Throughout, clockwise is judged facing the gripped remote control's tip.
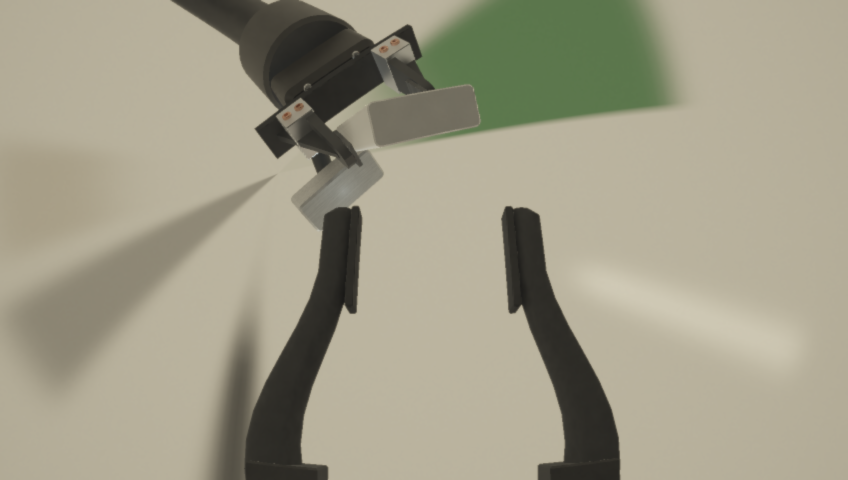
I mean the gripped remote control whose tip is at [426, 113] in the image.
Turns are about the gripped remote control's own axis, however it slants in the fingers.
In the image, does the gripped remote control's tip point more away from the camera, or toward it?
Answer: toward
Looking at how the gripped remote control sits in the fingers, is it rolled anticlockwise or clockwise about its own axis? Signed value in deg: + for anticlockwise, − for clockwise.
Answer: -23
